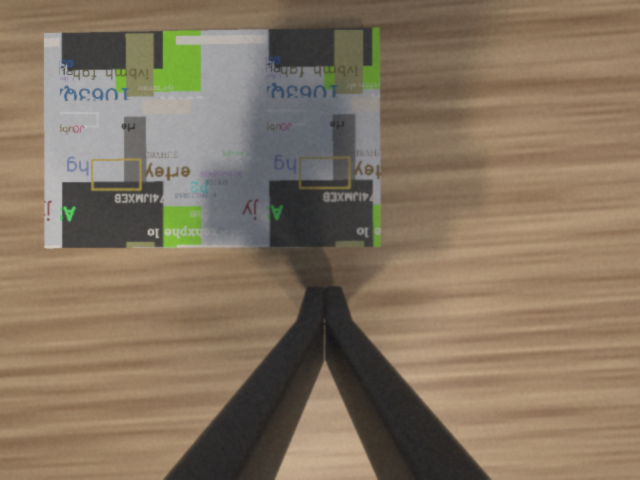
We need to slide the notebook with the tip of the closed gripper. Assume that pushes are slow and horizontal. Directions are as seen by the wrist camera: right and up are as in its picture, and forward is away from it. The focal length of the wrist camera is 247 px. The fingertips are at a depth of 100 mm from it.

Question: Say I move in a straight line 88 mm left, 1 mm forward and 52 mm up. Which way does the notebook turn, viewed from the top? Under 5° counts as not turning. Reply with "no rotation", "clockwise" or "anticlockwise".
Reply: clockwise

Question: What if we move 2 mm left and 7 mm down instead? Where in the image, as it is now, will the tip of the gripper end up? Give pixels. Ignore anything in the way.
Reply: (318, 323)

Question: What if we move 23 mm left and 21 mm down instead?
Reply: (267, 358)
